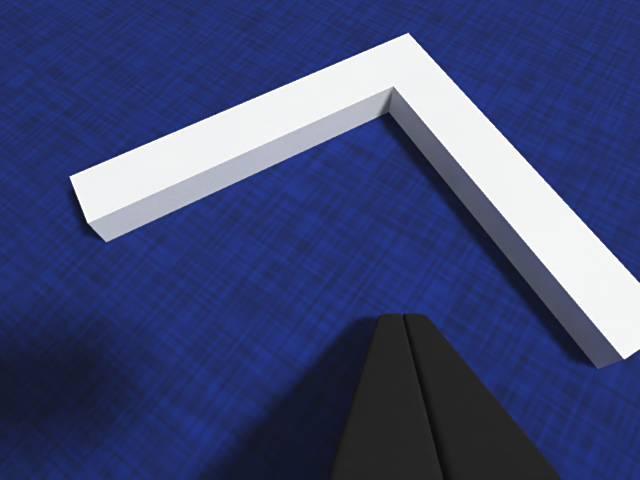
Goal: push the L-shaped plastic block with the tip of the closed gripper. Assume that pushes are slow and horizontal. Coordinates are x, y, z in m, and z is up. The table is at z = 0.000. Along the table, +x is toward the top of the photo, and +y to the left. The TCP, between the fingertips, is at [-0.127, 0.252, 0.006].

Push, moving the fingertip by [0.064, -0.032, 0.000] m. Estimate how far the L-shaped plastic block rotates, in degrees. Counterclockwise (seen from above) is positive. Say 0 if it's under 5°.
23

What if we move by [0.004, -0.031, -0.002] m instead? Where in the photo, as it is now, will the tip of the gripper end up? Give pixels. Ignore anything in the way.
[522, 305]
